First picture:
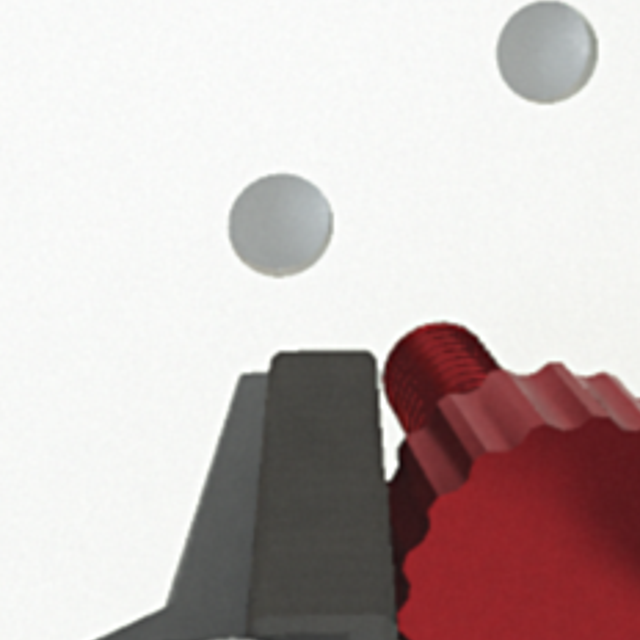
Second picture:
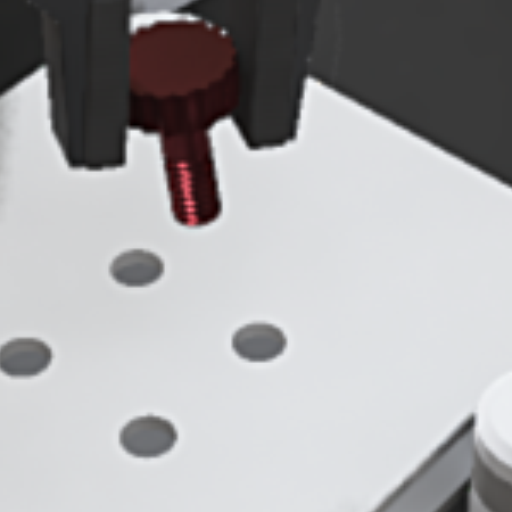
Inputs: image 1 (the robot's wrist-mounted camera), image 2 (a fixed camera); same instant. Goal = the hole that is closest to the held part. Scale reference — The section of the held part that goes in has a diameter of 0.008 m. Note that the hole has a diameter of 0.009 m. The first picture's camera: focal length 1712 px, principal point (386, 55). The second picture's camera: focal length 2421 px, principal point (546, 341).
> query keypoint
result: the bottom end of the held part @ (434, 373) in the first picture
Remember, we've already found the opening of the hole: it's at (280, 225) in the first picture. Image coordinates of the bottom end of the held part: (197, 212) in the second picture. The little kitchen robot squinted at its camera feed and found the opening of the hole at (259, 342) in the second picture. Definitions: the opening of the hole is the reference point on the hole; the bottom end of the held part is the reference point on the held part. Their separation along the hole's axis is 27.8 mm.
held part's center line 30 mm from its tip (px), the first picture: (576, 587)
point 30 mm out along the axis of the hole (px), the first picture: (318, 324)
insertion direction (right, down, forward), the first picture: [-0.14, -0.12, 0.98]
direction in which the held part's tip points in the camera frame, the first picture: [-0.22, -0.19, 0.96]
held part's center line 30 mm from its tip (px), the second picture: (171, 58)
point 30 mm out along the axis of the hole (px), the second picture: (256, 209)
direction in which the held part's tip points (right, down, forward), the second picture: [0.03, 0.72, 0.69]
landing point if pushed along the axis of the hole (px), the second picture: (202, 335)
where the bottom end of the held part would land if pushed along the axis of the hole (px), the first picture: (378, 273)
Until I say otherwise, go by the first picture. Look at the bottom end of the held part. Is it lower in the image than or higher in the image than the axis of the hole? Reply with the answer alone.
lower
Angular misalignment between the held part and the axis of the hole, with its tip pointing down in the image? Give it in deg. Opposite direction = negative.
-4.2
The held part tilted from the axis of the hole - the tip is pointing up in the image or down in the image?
up
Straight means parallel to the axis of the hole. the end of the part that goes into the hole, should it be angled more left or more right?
right
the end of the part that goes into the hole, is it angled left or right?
left
